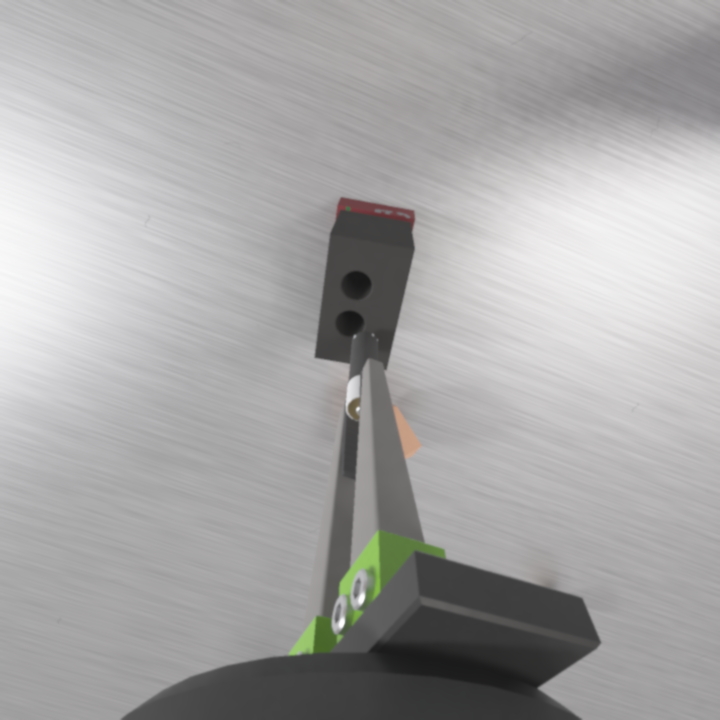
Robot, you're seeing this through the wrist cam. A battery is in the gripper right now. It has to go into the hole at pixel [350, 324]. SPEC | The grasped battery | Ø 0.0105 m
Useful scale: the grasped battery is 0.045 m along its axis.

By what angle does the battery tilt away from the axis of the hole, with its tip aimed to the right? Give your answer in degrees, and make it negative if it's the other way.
-2
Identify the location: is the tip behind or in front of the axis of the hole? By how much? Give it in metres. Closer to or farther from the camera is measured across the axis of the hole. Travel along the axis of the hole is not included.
behind, 0.005 m
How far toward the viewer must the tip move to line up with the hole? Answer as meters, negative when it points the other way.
0.005
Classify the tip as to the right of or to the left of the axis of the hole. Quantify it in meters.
right, 0.007 m
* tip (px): [364, 342]
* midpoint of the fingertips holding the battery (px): [360, 387]
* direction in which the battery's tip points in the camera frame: [0.03, -0.52, 0.86]
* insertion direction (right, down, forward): [0.06, -0.52, 0.85]
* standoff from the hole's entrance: 0.004 m
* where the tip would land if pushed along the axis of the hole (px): [365, 338]
